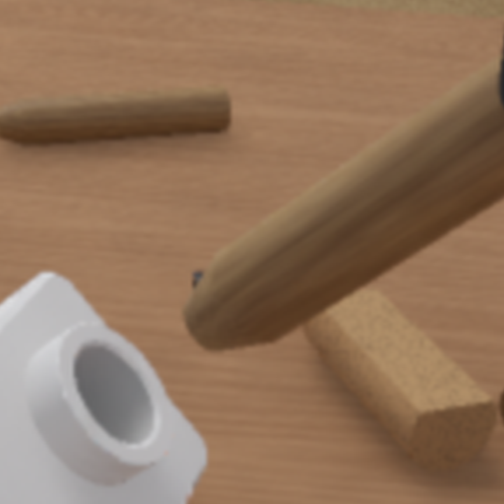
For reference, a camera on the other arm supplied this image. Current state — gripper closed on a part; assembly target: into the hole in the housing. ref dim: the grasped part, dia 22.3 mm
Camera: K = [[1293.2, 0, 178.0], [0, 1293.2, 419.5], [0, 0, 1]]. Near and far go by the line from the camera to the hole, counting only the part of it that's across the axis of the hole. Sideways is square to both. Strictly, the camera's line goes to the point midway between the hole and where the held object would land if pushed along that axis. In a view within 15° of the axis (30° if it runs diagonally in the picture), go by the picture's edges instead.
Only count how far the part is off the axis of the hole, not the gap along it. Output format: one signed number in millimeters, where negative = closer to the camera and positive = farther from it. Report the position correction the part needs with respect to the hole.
2.8

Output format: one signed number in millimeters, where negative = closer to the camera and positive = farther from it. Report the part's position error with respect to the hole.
-2.8

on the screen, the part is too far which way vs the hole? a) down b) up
b
